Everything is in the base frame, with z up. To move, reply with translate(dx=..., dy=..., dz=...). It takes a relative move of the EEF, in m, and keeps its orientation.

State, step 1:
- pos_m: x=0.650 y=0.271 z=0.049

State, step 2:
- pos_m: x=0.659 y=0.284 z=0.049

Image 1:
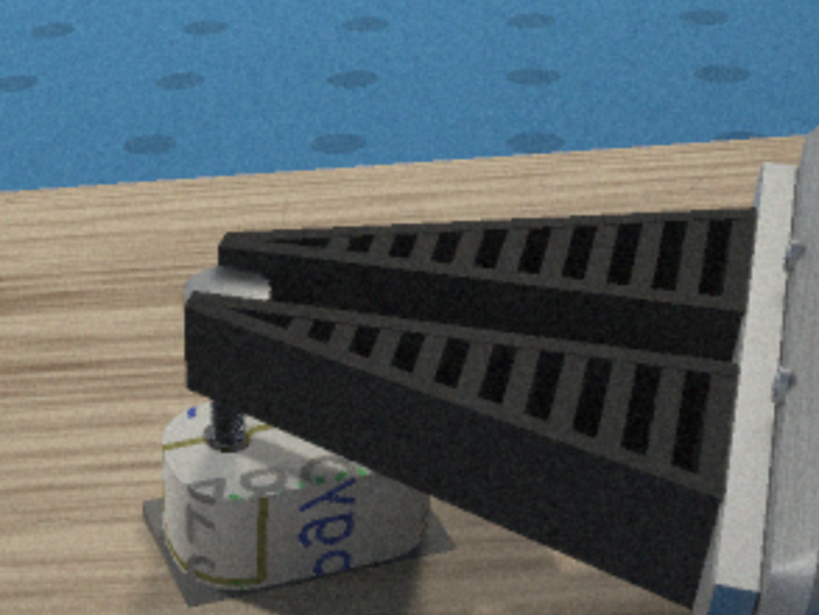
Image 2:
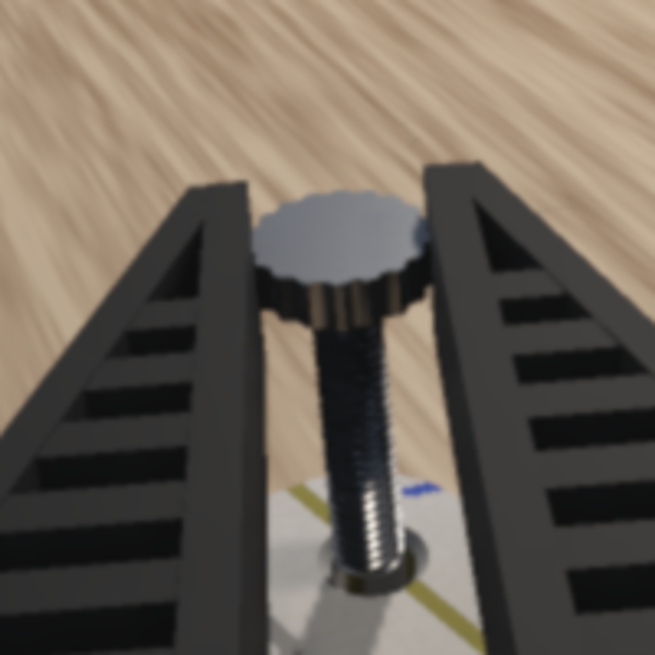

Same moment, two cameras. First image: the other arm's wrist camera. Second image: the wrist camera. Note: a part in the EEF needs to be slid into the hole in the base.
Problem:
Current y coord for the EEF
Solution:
0.284
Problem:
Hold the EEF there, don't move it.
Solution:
translate(dx=0.000, dy=0.000, dz=0.000)
